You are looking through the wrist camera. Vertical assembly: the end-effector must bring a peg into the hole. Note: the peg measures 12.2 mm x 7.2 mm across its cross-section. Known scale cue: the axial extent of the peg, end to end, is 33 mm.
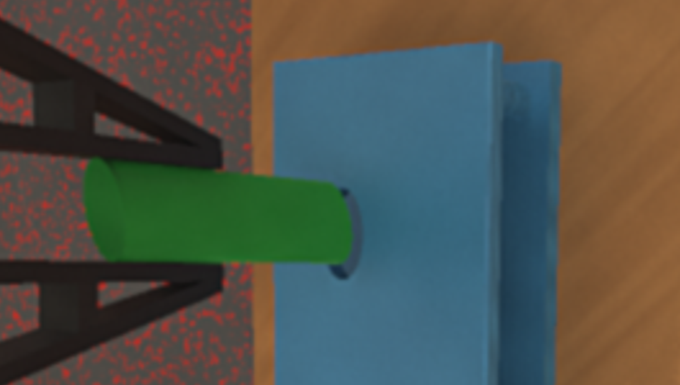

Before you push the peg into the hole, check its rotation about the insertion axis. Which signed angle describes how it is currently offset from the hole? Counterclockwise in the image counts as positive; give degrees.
+20°

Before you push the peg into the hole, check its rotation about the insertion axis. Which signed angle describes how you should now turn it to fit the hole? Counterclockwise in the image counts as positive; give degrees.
-20°

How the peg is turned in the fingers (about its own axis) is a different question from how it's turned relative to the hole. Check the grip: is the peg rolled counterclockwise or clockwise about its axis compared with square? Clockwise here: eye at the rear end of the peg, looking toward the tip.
Counterclockwise

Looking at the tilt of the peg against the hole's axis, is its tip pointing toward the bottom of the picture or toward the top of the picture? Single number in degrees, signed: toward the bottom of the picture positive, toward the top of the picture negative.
0

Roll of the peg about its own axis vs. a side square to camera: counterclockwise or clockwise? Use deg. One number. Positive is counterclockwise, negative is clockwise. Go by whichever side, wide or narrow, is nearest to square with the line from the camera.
21
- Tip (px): (332, 222)
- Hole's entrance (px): (342, 234)
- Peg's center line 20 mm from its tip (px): (208, 215)
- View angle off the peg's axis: 48°
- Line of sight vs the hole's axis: 47°
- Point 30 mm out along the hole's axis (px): (147, 226)
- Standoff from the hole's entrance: 1.8 mm
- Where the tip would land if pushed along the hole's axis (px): (342, 222)
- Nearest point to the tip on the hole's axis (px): (332, 233)
